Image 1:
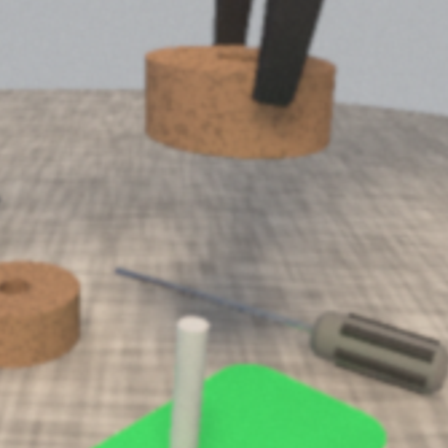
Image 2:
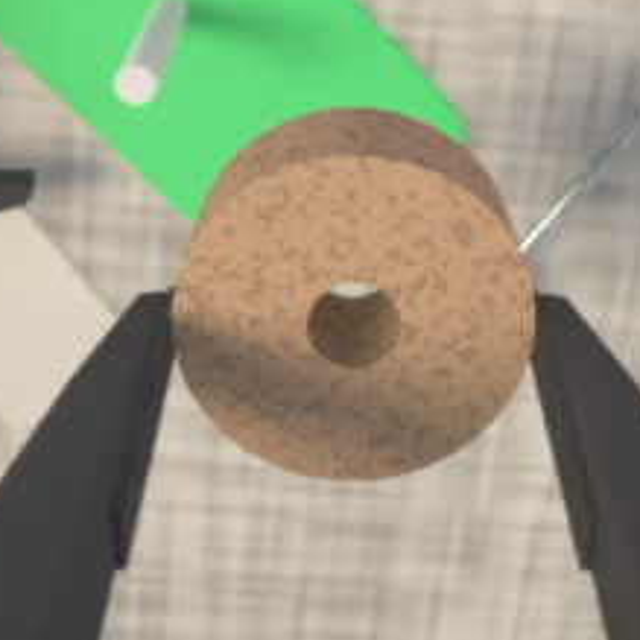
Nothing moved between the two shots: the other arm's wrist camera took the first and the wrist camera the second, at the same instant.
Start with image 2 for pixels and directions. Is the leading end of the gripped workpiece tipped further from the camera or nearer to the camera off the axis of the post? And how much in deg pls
1.3 degrees further
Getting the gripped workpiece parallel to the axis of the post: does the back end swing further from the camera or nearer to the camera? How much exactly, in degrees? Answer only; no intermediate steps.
1.3 degrees further
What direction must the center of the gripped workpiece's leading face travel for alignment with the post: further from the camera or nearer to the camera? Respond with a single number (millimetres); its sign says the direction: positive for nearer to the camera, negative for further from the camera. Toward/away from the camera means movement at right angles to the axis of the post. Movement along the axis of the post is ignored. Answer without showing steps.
7.9
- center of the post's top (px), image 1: (193, 324)
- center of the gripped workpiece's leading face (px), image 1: (237, 133)
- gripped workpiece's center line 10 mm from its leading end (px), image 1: (239, 93)
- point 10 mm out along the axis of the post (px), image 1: (196, 281)
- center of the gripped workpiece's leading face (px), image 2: (353, 259)
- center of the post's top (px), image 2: (135, 85)
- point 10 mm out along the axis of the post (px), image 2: (125, 106)
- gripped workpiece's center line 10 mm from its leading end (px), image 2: (353, 293)
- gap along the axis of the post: 33.8 mm
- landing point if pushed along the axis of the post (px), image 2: (346, 164)
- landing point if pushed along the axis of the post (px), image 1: (226, 261)
